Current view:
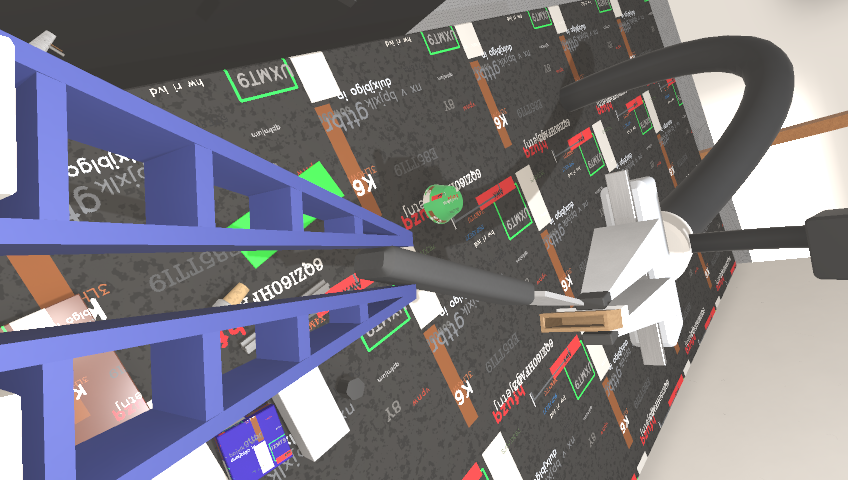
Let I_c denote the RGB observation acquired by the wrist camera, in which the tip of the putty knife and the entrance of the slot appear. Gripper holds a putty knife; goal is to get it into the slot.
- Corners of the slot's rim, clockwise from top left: x=543, y=317, x=602, y=315, x=603, y=326, x=544, y=328

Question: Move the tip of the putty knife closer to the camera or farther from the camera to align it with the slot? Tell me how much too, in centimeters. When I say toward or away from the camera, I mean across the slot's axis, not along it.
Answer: 0.23 cm closer

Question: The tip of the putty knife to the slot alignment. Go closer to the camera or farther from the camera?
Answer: Closer
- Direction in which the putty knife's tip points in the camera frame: [0.70, 0.21, 0.68]
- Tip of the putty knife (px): x=563, y=304
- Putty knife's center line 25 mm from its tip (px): x=531, y=297

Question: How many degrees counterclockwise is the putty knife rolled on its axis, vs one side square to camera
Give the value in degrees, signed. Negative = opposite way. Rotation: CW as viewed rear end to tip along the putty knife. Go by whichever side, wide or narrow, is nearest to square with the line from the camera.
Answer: 12
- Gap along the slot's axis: 0.13 cm

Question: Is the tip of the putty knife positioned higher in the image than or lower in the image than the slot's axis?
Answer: Higher
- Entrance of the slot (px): x=572, y=322

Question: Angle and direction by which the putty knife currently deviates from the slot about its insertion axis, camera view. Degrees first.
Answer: 3° clockwise

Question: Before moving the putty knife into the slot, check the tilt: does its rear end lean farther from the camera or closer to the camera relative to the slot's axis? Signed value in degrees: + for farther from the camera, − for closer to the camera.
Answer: 6

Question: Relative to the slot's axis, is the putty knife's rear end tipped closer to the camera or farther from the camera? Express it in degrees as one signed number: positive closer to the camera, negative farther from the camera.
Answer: -6
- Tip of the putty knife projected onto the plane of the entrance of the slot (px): x=564, y=304

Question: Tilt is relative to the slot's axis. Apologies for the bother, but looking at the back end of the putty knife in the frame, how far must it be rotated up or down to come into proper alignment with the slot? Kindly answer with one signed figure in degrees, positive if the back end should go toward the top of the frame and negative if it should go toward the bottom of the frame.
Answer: -8°

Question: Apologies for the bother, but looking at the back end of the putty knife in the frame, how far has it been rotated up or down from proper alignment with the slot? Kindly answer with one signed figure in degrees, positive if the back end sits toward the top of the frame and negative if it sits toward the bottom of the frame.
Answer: +8°

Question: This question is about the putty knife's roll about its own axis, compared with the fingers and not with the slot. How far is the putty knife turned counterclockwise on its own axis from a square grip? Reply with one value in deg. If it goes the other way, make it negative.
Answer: 1
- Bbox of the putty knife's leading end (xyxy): [543, 302, 584, 305]
